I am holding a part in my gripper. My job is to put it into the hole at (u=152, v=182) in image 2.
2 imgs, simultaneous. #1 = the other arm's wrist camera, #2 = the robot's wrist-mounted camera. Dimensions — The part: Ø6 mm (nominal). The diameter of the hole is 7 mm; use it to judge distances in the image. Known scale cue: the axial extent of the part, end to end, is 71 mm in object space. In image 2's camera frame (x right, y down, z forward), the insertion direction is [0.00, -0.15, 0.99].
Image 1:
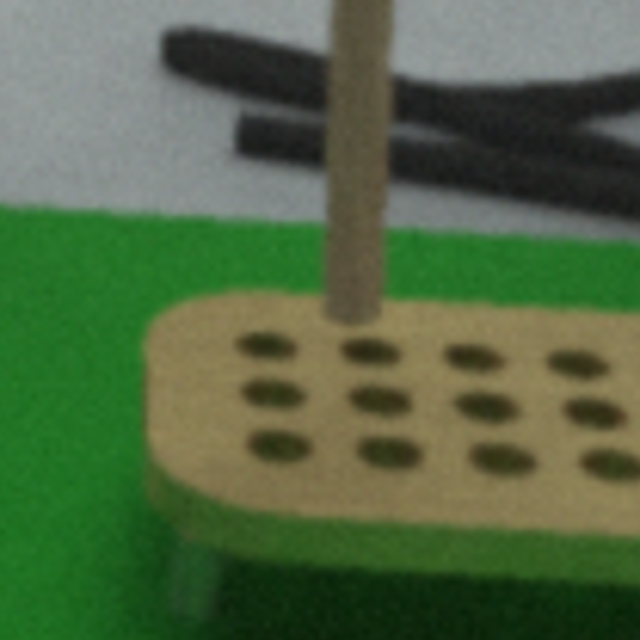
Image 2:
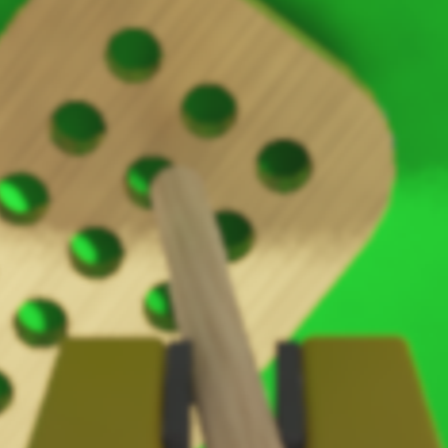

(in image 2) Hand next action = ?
Tilt the part's tail end 7° left, pivoting on its tip. Shift the part 3.0 mm left and 2.6 mm to the far side. Then guide it straight in.
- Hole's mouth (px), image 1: (380, 400)
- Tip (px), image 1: (352, 315)
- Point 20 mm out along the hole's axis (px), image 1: (404, 220)
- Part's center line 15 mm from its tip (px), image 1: (356, 172)
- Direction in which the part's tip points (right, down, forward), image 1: [0.03, 0.91, 0.41]
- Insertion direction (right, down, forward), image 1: [-0.04, 0.87, 0.49]
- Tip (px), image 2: (178, 191)
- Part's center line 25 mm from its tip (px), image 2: (200, 282)
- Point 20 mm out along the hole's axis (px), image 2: (143, 250)
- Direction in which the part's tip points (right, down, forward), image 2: [-0.12, -0.15, 0.98]
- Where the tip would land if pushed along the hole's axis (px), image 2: (180, 164)
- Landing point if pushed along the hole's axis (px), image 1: (342, 392)
